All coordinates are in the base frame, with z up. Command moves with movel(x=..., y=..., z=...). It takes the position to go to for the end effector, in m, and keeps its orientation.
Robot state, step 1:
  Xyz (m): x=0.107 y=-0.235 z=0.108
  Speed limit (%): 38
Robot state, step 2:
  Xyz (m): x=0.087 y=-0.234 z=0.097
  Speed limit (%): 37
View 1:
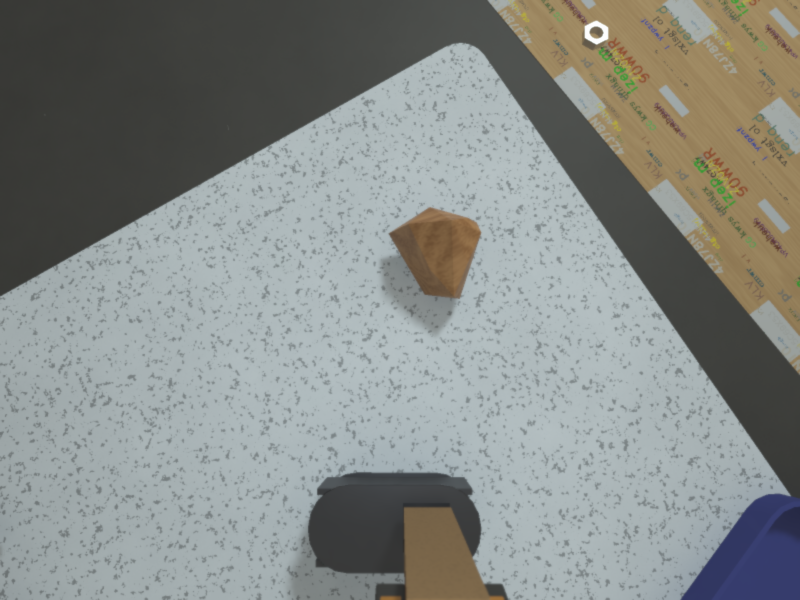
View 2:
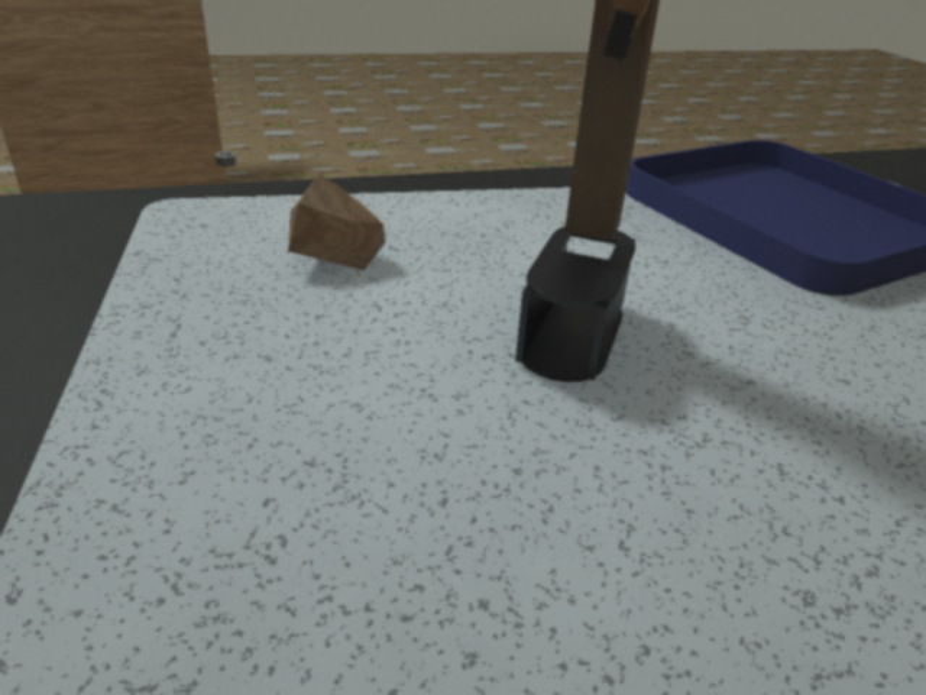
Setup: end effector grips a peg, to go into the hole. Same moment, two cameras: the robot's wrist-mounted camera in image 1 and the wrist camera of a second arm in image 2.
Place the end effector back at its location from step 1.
movel(x=0.107, y=-0.235, z=0.108)
